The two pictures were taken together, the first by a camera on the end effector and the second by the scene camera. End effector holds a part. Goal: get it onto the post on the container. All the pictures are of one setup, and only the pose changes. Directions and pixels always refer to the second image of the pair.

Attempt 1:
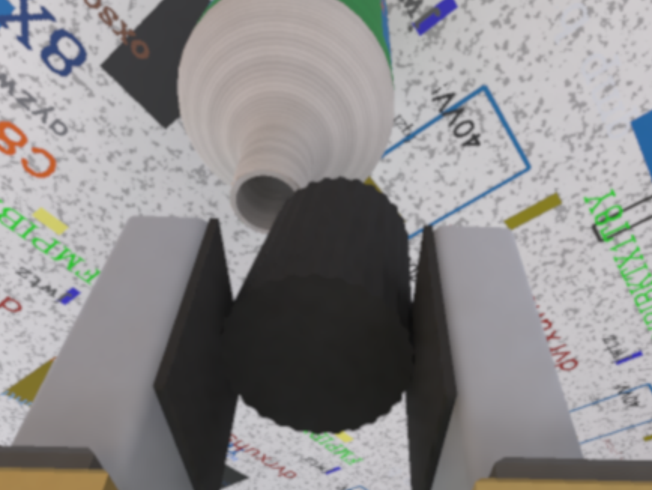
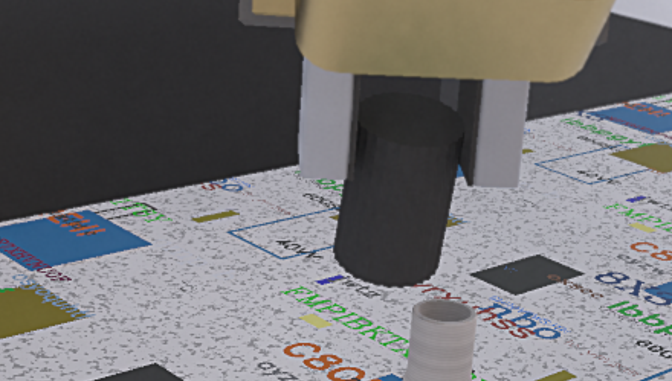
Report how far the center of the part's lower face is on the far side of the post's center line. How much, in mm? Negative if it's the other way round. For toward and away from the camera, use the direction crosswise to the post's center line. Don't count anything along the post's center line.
-2
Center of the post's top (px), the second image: [444, 311]
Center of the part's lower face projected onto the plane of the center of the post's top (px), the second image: [381, 309]
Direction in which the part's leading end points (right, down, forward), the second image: [-0.15, 0.87, 0.47]
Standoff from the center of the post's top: 10 mm

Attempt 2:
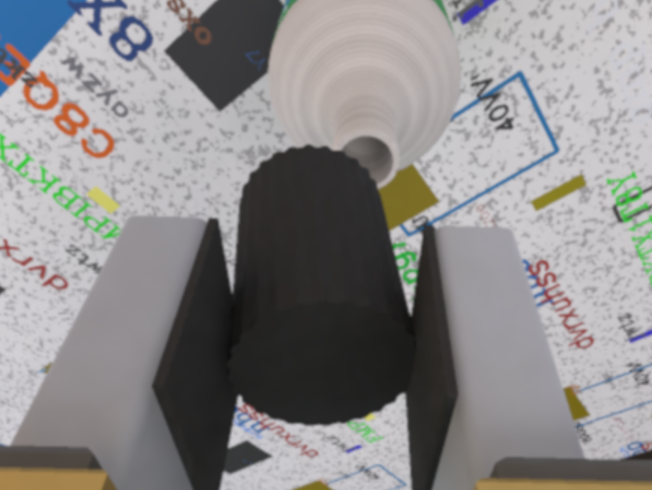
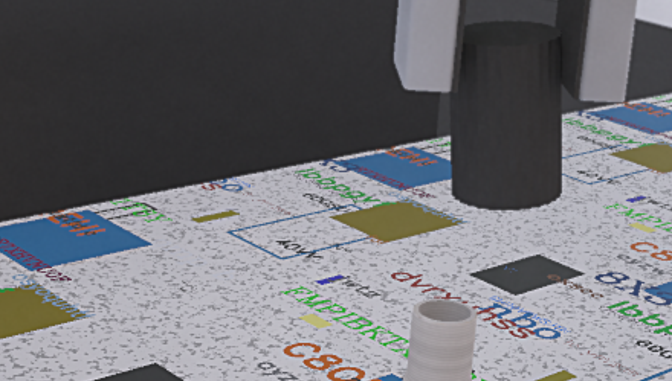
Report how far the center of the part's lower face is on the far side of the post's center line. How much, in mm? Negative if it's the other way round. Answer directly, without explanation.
-5
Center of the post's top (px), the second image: [444, 311]
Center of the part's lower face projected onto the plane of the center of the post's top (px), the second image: [492, 326]
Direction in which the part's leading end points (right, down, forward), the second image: [0.03, 0.96, 0.28]
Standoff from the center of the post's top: 25 mm

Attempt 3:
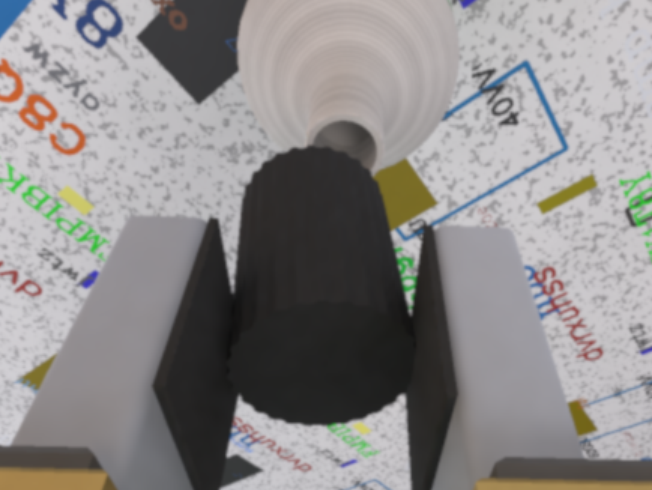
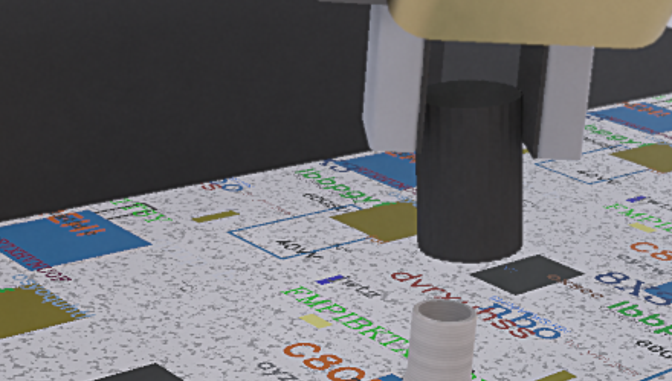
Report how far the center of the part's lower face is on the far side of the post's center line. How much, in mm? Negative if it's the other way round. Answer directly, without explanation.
3
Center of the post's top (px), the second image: [444, 311]
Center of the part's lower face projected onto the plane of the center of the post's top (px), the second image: [464, 306]
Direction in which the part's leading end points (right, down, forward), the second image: [0.02, 0.96, 0.28]
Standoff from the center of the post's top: 12 mm
